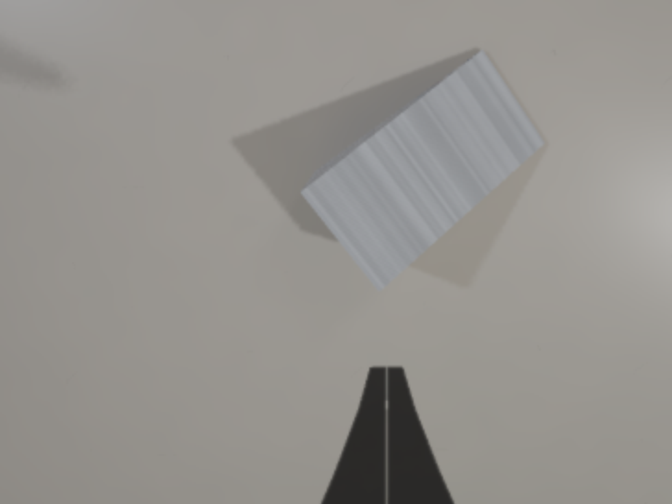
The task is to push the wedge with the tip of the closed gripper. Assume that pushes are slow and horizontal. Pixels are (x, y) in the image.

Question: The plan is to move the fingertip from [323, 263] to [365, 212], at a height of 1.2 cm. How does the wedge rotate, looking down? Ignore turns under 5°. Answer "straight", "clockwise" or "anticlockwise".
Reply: straight
